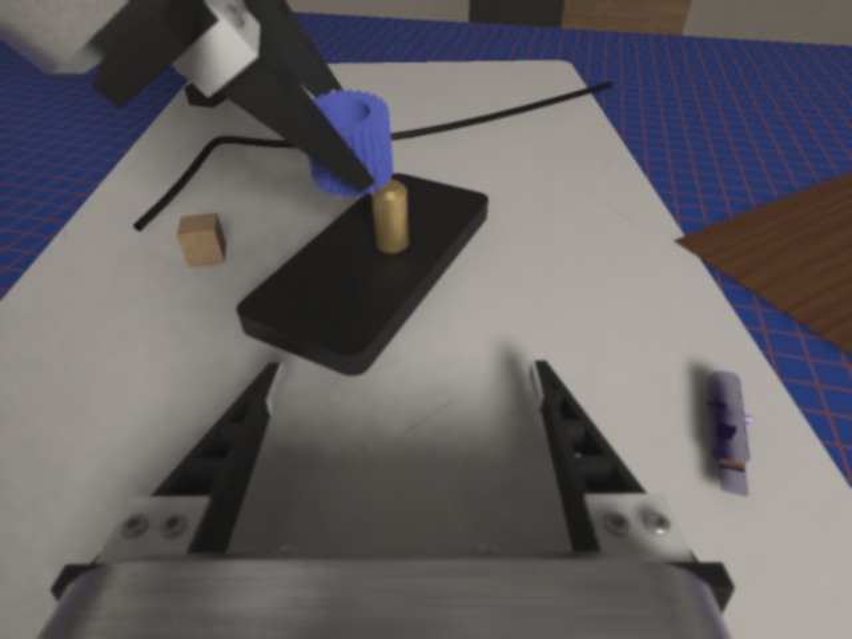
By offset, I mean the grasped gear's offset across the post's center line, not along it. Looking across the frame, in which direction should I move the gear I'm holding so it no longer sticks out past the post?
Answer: To the right.

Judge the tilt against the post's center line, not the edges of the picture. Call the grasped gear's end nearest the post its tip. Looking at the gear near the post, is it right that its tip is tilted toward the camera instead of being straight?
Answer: No

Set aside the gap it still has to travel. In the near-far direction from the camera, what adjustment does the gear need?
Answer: Move it farther from the camera.

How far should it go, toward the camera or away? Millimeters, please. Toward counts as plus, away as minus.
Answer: -3.2 mm

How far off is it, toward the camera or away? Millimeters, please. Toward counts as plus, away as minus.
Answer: +3.2 mm
